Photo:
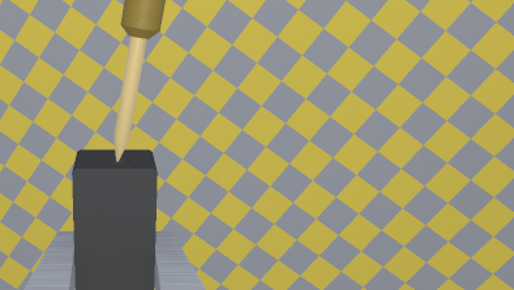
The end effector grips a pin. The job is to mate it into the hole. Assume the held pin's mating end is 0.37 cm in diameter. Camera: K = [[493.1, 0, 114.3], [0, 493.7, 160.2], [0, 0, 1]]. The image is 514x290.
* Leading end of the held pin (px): [117, 161]
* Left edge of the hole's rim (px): [107, 160]
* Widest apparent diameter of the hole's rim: 23 px
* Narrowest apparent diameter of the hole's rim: 7 px
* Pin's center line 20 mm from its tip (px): [131, 77]
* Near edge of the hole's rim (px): [119, 164]
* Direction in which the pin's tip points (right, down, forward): [-0.16, 0.94, 0.31]
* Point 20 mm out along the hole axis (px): [119, 76]
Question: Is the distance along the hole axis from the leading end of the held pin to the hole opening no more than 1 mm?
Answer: Yes
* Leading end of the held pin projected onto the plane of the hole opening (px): [117, 162]
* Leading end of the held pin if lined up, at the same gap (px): [119, 159]
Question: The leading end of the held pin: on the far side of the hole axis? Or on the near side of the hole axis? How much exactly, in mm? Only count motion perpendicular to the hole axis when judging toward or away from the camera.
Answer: Near side, 1.4 mm
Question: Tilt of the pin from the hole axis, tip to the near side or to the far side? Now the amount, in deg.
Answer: 0°
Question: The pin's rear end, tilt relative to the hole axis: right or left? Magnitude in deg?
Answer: Right, 9°
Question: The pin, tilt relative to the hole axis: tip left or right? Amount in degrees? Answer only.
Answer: Left, 9°
